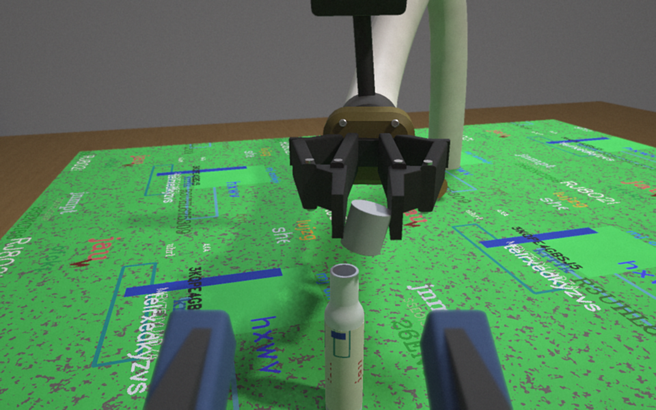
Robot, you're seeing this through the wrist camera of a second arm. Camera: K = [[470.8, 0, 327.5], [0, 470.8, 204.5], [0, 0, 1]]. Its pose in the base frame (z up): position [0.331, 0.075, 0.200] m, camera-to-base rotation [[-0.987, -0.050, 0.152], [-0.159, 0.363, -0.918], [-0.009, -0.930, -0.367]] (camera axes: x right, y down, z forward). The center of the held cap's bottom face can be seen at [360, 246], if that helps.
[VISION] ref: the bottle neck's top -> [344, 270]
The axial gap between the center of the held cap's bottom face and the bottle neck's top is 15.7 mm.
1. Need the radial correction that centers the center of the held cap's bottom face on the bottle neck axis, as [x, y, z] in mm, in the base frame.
[8.0, -4.8, 0.0]

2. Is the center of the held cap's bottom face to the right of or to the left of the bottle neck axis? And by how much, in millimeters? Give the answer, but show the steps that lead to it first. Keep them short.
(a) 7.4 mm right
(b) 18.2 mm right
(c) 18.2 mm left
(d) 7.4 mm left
Bottom at [360, 246], bottle neck at [344, 270]
Gap along the axis ≈ 15.7 mm
Pushed straight on, it lands at [359, 276]
Its miss has a component of 15.3 px to the right
Scale that way ≈ 2.07 px/mm
Offset = 15.3 / 2.07 = 7.4 mm
So: a

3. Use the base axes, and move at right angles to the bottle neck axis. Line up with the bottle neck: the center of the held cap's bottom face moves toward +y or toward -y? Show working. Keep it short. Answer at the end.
Move to the right ≈ -7.4 mm, along [-0.99, -0.11, 0.00]
Move further from the camera ≈ 5.7 mm, along [0.11, -0.99, 0.00]
y: -7.4 × -0.11 + 5.7 × -0.99 = -4.8 mm
So: -y

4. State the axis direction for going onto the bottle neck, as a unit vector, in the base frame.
[0.00, 0.00, -1.00]

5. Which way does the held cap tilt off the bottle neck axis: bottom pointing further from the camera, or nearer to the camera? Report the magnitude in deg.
nearer, 5°

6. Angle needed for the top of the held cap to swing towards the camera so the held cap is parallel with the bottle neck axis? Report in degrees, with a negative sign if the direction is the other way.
5

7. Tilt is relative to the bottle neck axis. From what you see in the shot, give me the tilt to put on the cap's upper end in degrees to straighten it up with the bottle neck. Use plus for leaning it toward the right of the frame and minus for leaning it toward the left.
-15°

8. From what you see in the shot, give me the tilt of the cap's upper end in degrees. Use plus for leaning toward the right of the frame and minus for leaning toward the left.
15°

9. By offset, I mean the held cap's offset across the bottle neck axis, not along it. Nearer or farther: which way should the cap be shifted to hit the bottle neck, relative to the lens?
Farther

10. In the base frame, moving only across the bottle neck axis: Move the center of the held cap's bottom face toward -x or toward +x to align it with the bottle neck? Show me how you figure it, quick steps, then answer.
Move to the right ≈ -7.4 mm, along [-0.99, -0.11, 0.00]
Move further from the camera ≈ 5.7 mm, along [0.11, -0.99, 0.00]
x: -7.4 × -0.99 + 5.7 × 0.11 = 8.0 mm
So: +x
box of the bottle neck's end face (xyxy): [329, 263, 358, 277]
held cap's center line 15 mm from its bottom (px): [369, 217]
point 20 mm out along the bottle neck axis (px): [344, 233]
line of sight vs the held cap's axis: 69°
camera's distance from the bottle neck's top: 23.2 cm
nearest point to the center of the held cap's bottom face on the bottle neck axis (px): [344, 241]
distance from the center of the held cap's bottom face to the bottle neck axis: 9.3 mm
